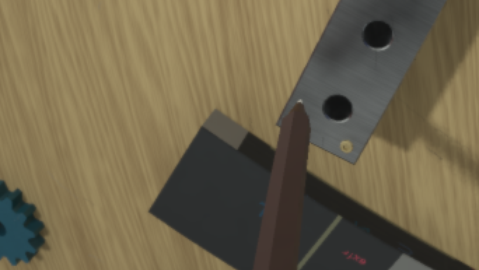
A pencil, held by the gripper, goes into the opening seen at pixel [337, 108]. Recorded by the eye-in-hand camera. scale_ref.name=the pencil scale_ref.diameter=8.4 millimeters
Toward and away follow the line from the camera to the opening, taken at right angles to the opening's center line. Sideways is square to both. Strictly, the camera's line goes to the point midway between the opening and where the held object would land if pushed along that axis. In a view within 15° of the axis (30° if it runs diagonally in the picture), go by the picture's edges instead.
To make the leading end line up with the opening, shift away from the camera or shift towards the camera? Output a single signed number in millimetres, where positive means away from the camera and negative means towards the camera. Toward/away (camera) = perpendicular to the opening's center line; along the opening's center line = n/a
4
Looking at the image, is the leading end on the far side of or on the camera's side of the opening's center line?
Camera's side
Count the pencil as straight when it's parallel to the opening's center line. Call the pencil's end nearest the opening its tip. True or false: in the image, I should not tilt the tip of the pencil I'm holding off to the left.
True
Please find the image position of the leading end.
(300, 100)
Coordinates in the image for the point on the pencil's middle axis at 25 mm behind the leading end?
(294, 137)
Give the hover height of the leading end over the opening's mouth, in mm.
14
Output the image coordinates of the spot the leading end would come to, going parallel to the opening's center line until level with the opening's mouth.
(308, 84)
